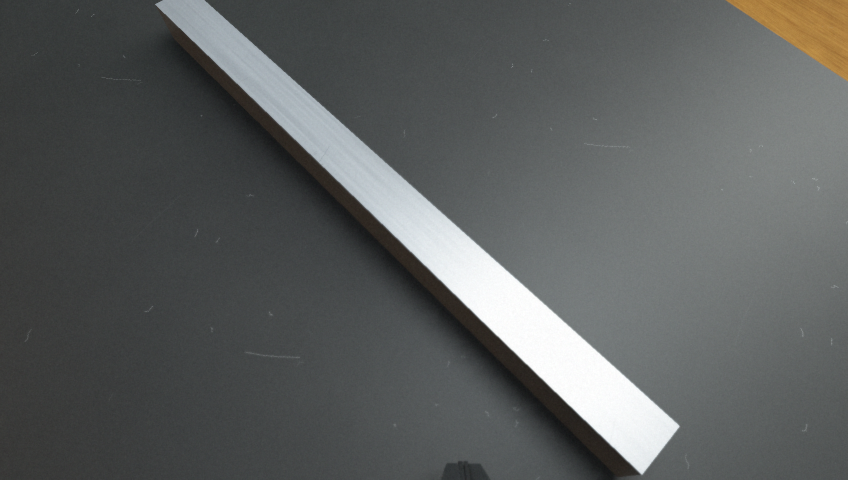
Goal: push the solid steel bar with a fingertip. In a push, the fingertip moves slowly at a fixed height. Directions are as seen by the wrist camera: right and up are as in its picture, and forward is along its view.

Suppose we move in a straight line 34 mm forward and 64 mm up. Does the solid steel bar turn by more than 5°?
Yes

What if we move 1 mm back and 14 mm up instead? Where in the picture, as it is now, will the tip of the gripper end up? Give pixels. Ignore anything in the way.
(463, 425)
